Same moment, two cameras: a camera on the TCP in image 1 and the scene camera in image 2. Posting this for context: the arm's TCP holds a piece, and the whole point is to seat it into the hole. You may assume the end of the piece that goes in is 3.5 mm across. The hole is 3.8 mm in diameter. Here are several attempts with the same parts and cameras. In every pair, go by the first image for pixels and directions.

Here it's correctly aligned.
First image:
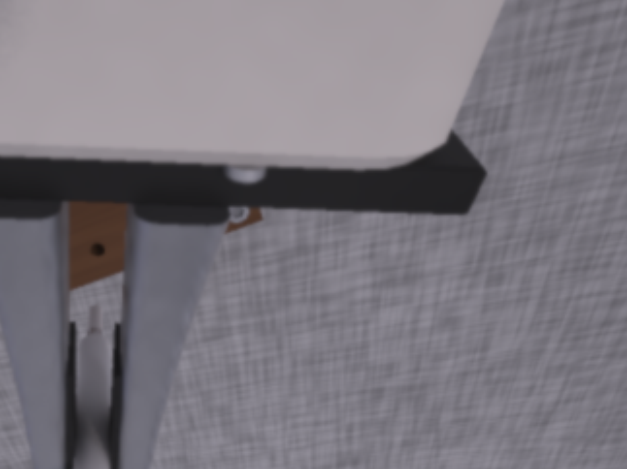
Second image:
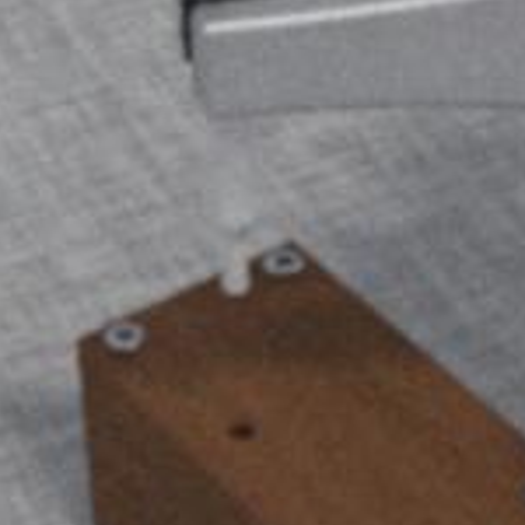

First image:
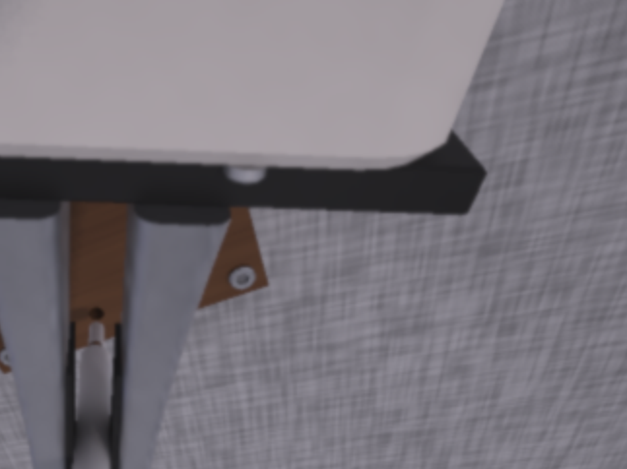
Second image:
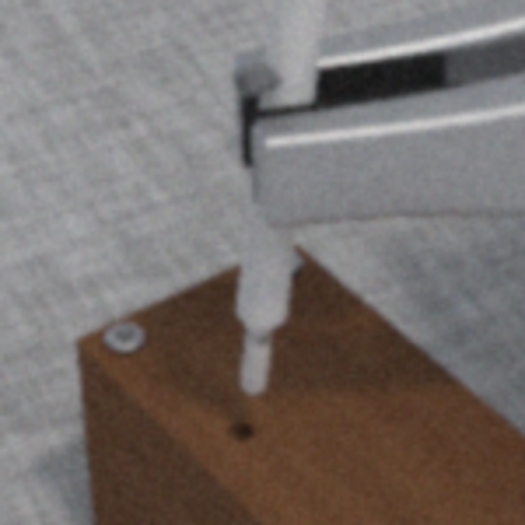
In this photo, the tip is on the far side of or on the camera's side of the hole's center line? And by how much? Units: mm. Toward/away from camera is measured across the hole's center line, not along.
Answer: 1.9 mm to the camera's side

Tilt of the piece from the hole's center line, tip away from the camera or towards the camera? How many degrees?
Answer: 7° away

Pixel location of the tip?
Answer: (96, 328)

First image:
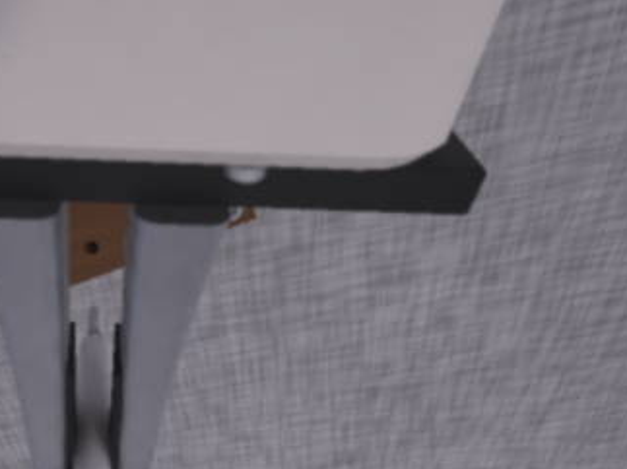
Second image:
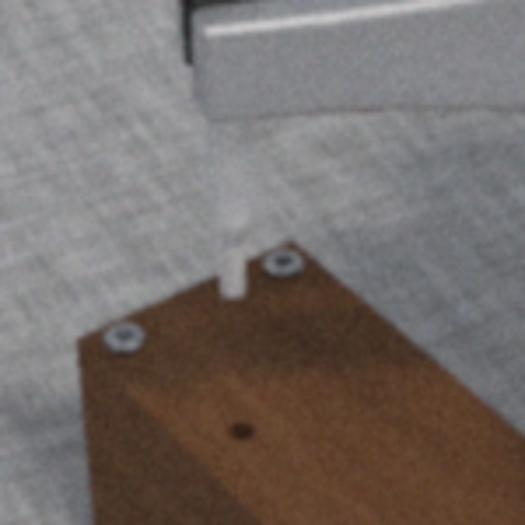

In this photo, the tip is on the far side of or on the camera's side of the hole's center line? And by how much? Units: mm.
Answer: 0.5 mm to the far side

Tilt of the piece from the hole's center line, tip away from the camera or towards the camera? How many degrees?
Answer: 0°

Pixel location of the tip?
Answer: (95, 311)

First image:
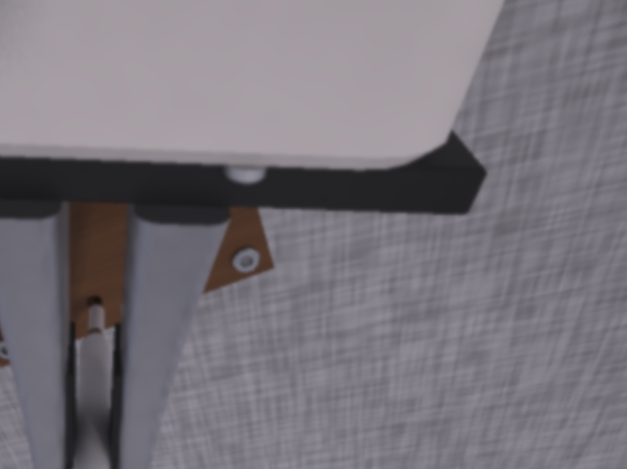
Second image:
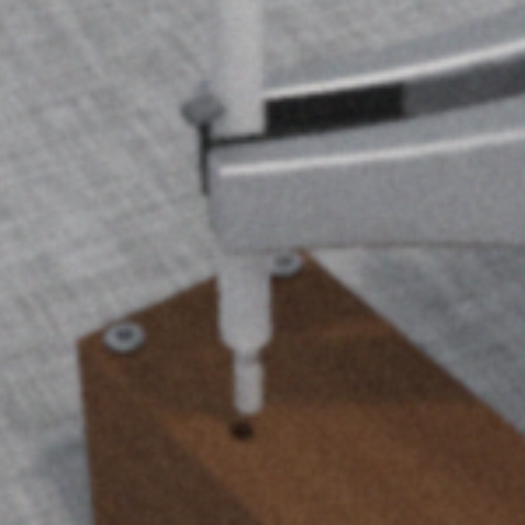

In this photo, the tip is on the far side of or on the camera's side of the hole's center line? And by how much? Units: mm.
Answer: 1.2 mm to the camera's side

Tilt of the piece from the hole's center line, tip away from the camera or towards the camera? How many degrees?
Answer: 0°

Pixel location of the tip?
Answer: (96, 311)

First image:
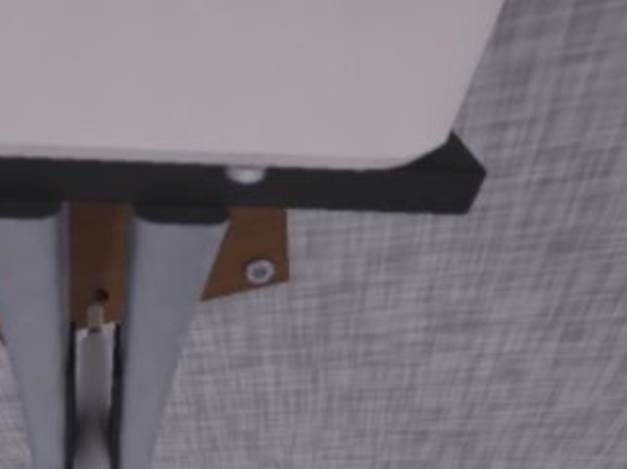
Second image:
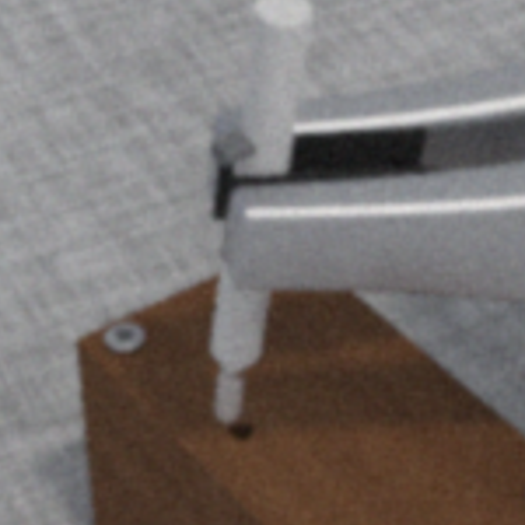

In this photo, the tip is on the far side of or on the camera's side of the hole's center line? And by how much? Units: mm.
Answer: 2.0 mm to the far side

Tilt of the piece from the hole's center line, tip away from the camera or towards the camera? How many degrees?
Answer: 7° away

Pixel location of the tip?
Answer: (95, 310)

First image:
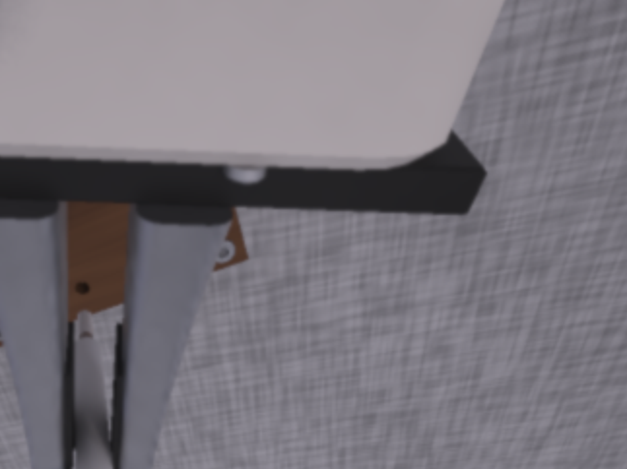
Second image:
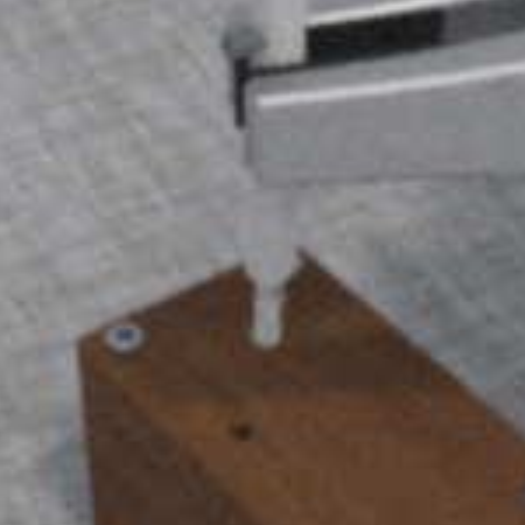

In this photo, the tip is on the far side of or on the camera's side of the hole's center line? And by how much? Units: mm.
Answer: 4.0 mm to the camera's side

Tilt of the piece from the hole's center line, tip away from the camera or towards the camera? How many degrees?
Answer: 2° away

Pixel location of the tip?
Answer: (84, 316)
